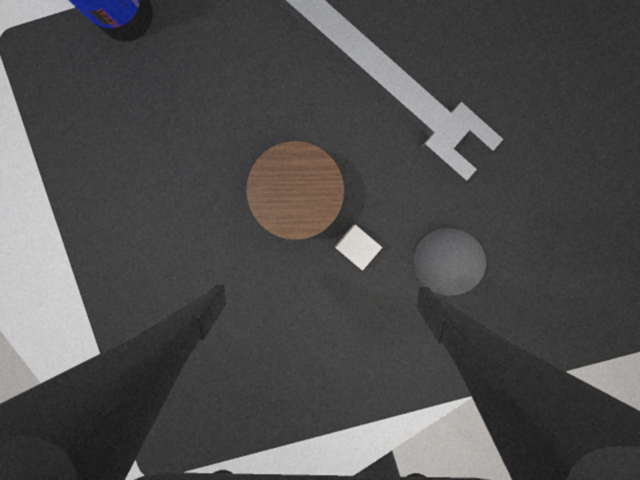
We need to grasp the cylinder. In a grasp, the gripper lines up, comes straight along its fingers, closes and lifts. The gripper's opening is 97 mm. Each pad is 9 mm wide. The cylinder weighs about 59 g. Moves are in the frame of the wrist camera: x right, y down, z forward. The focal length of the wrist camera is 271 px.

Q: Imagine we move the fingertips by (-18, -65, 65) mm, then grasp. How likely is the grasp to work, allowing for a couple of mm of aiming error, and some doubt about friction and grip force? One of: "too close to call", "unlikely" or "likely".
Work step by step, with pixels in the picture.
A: Open fingertips: (231, 189) and (361, 190)
Their height above the table: 14 mm
Way in: clear.
The fingers overlap it by 15 mm from their tips.
Width at the pads: 67 mm
Once gripped, the pads press on it head-on.
Weight: about 59 g
Center of mass: (297, 193)
The pads can hold that.
Answer: likely

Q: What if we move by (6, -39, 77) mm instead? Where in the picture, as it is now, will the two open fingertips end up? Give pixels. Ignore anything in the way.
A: (267, 225) and (390, 227)

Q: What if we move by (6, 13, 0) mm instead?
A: (237, 320) and (429, 322)

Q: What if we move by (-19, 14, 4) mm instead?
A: (192, 320) and (379, 323)

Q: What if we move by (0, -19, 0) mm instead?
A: (225, 256) and (417, 258)

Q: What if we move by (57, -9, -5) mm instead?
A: (339, 279) and (538, 281)

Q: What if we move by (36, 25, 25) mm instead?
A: (300, 327) and (462, 329)

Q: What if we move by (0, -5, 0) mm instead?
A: (225, 284) and (417, 286)

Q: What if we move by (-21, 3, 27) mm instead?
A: (205, 291) and (366, 293)
